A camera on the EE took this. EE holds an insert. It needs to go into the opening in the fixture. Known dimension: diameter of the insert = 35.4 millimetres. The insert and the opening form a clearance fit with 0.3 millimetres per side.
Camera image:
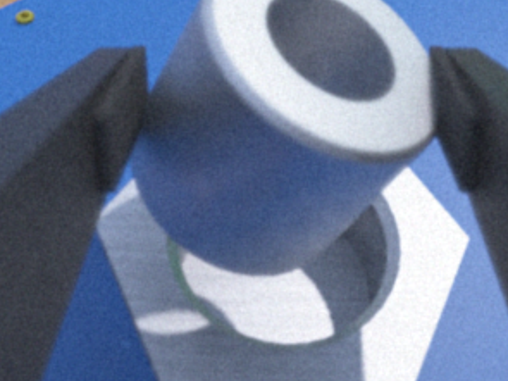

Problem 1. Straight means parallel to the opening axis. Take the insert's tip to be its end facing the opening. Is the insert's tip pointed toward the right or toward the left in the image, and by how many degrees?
Toward the left, 21°
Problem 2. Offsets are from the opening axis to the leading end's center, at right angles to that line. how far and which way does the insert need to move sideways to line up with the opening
8.7 mm right
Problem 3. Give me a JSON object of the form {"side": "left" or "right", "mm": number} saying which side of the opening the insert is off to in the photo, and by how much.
{"side": "left", "mm": 8.7}
